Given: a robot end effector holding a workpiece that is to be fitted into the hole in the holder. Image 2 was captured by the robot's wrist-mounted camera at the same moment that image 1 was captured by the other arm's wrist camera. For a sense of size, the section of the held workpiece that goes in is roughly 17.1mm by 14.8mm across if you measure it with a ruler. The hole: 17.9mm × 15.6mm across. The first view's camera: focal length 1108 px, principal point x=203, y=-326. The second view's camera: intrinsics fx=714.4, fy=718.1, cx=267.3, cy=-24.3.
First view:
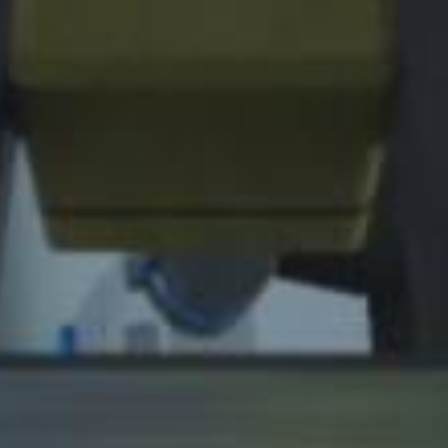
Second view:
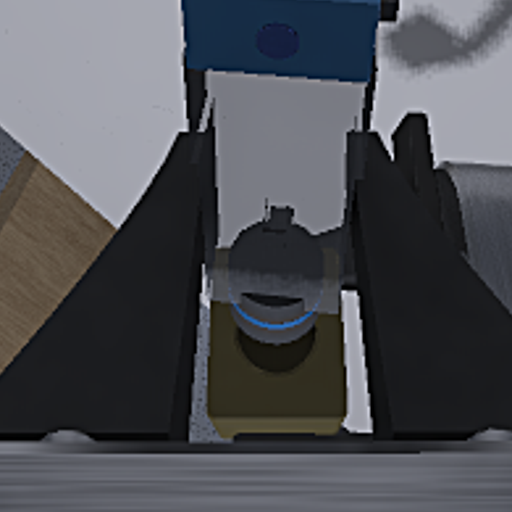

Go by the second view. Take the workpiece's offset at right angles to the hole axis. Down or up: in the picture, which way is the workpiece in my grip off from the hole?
down
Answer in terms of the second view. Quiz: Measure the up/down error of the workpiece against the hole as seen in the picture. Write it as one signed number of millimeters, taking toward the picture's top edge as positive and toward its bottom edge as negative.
-2 mm
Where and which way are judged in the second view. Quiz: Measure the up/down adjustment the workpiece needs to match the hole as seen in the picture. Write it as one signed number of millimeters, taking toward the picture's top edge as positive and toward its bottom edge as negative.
+2 mm
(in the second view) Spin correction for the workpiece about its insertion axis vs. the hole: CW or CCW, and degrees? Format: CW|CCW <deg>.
CCW 6
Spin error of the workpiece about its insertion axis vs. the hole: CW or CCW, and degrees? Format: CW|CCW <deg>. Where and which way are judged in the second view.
CW 6
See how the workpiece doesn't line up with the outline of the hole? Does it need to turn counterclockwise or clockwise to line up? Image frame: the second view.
counterclockwise
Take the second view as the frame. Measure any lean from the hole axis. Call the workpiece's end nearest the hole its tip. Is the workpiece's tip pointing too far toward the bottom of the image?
Yes
